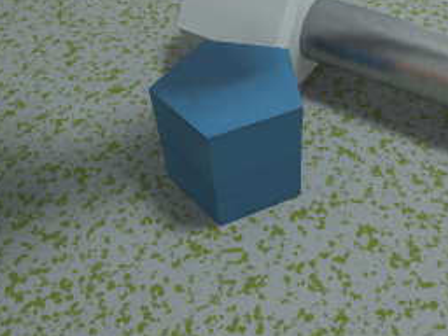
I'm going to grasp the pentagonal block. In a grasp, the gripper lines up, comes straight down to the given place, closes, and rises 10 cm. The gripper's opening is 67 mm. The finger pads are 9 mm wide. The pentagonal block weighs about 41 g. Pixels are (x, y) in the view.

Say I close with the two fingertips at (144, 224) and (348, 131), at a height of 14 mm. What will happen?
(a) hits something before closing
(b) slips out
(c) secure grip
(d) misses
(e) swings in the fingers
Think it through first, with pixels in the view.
Way in: clear.
The fingers overlap it by 23 mm from their tips.
Width at the pads: 31 mm
Once gripped, the pads press on it about 20° from head-on.
Weight: about 41 g
Center of mass: (235, 128), 16 mm horizontally from the middle of where it's gripped
The pads can hold that.
Answer: c
